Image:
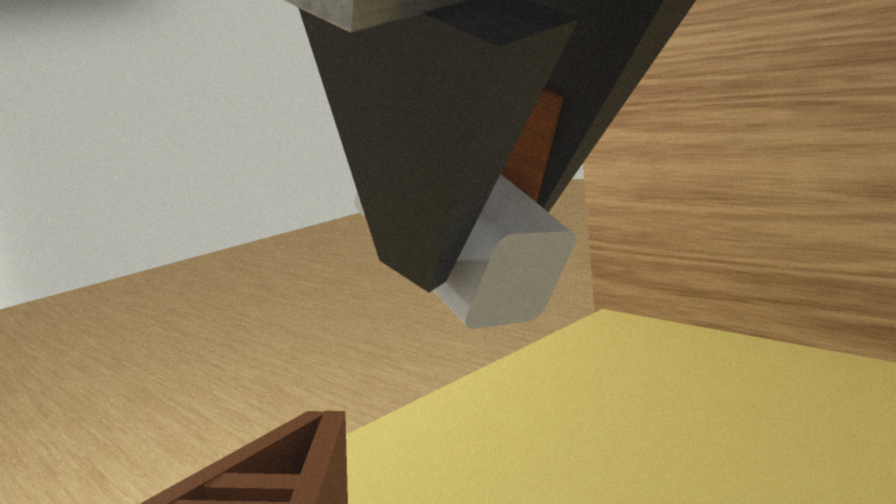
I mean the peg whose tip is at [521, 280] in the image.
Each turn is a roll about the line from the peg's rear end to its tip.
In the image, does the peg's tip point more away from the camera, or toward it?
toward
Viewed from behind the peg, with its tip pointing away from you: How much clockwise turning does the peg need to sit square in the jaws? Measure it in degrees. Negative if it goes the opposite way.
13
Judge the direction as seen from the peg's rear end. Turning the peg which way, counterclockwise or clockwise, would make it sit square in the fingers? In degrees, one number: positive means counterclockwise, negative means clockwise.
-13
